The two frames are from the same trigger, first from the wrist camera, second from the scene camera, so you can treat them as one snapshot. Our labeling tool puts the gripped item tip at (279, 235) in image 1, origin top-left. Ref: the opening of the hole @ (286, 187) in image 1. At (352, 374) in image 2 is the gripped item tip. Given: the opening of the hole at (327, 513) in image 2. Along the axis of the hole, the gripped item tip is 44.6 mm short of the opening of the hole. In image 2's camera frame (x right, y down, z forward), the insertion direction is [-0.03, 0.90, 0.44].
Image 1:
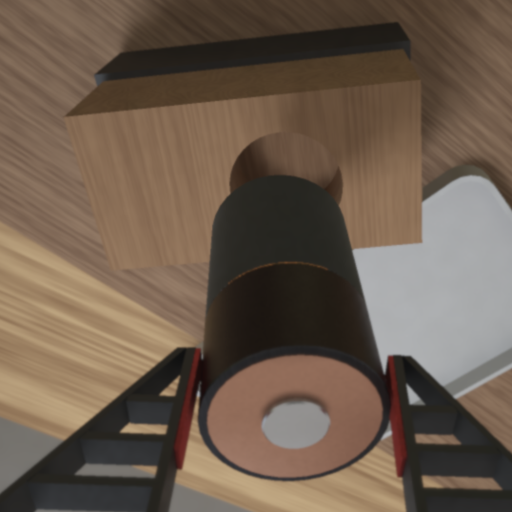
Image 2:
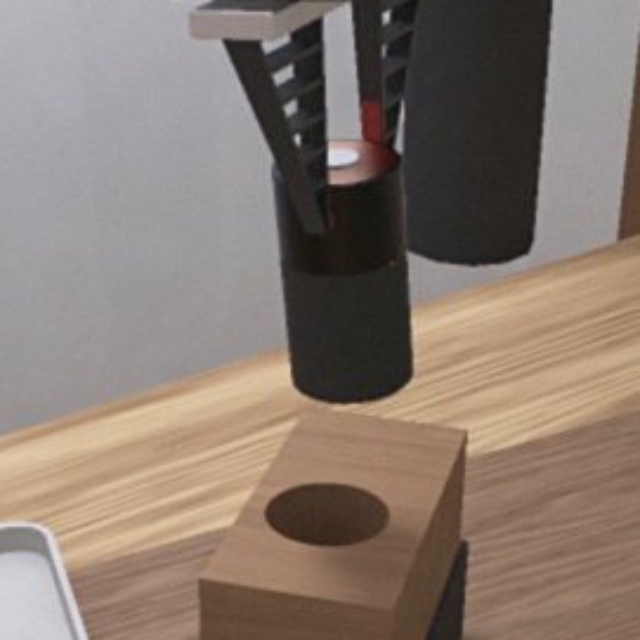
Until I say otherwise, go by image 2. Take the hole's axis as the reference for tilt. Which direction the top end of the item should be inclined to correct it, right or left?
It should be inclined to the right.
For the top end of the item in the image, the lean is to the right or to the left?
left
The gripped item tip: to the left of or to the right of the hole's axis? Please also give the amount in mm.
right, 5.8 mm
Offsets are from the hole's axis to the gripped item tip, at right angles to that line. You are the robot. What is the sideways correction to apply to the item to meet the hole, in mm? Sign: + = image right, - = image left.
-5.8 mm
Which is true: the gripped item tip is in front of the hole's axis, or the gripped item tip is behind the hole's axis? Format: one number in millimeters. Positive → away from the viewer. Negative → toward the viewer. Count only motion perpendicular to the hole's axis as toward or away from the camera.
-2.0
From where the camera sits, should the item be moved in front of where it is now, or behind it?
behind
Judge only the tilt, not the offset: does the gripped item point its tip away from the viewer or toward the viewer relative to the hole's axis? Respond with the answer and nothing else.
away
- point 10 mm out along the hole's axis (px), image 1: (285, 200)
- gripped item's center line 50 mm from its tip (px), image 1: (291, 376)
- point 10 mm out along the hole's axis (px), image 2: (328, 482)
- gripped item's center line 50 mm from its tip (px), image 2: (339, 202)
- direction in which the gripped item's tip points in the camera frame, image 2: [0.07, 0.87, 0.49]
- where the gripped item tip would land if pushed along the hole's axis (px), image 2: (347, 517)
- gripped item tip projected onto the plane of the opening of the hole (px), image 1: (285, 168)
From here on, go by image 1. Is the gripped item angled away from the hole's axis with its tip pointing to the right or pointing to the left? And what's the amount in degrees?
left, 5 degrees
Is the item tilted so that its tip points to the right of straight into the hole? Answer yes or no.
no
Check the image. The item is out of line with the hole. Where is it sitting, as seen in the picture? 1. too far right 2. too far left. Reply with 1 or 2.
2
